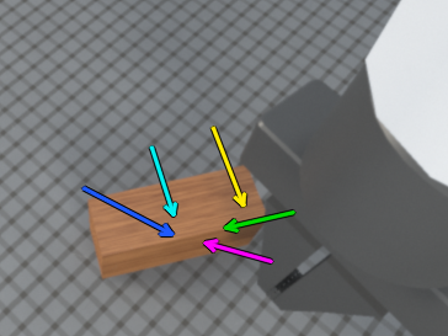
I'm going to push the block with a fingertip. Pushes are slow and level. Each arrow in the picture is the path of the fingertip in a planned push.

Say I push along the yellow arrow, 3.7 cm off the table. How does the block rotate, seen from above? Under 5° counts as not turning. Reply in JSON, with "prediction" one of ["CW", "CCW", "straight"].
{"prediction": "CW"}
